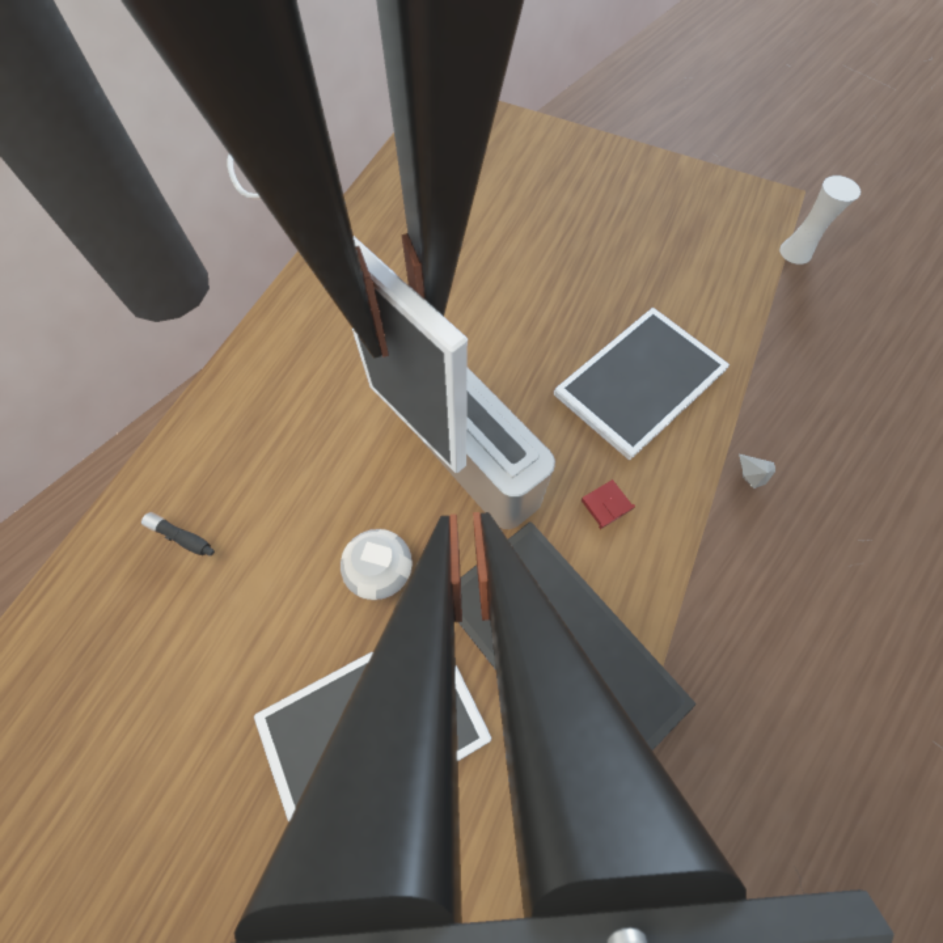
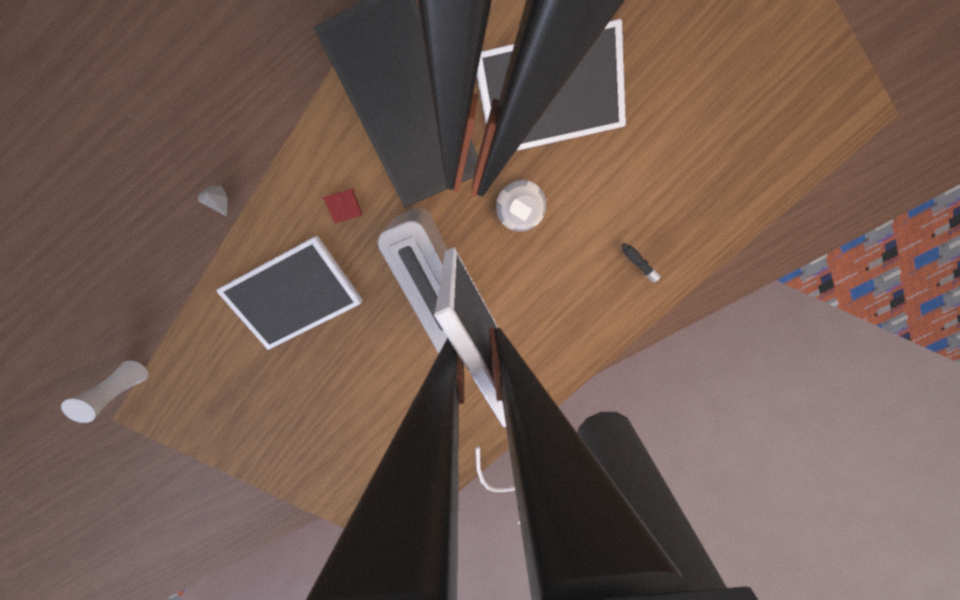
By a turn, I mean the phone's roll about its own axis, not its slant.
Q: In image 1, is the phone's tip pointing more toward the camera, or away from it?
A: away
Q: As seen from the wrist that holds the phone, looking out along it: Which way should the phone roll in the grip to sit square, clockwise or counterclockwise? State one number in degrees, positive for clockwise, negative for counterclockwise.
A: 24
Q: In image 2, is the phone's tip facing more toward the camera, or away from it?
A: away
